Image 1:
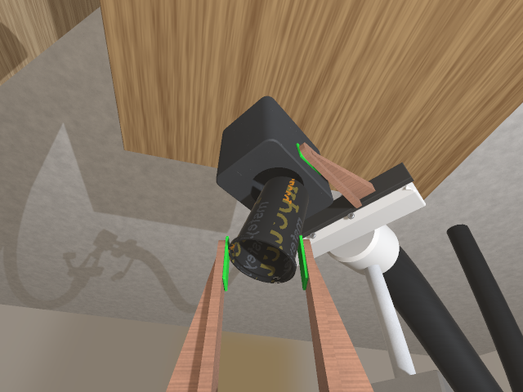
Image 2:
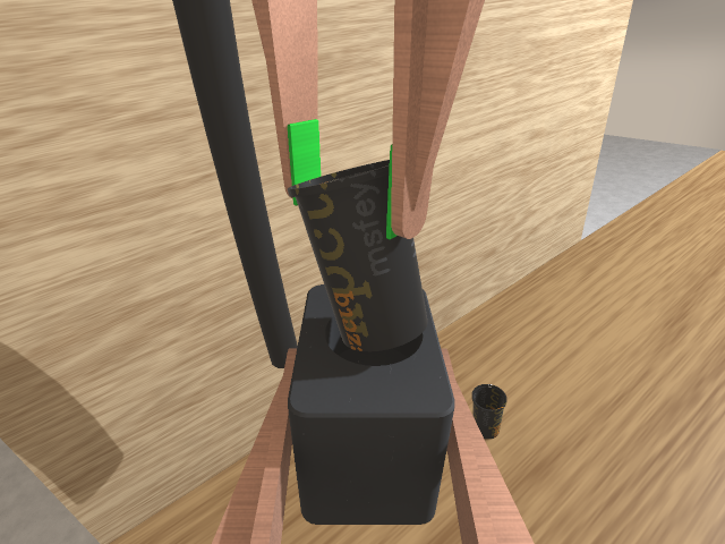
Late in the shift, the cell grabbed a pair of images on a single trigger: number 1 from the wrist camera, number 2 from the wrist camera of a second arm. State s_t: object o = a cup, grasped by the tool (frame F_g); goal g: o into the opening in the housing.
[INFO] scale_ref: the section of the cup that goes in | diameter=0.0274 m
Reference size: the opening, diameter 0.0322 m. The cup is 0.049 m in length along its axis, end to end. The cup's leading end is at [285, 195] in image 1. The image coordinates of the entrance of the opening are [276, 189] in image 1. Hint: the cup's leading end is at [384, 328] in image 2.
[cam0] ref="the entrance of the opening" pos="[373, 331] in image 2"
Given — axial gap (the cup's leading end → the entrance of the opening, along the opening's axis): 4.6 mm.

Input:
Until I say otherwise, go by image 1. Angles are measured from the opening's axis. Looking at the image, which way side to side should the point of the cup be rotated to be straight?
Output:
Left
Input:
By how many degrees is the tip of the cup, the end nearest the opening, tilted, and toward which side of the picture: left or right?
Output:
18.6° to the right
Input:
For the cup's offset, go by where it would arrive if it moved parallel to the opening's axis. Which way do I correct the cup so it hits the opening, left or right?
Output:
left
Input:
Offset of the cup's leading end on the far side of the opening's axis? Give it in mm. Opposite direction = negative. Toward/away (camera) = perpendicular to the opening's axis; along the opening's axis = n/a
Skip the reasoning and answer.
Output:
2
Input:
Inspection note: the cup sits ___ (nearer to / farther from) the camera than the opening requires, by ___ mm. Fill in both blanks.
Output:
Farther from, 2 mm
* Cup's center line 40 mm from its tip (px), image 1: [266, 247]
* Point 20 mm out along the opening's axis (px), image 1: [279, 213]
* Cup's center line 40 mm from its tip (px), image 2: [353, 204]
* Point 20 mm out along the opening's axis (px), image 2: [375, 279]
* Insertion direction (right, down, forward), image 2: [0.00, 0.85, 0.52]
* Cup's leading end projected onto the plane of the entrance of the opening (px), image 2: [384, 339]
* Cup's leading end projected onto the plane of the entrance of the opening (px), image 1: [285, 190]
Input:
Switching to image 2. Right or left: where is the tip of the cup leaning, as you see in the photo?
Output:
right
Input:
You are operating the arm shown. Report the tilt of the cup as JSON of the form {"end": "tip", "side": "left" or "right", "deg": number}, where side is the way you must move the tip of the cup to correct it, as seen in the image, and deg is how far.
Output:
{"end": "tip", "side": "left", "deg": 14.9}
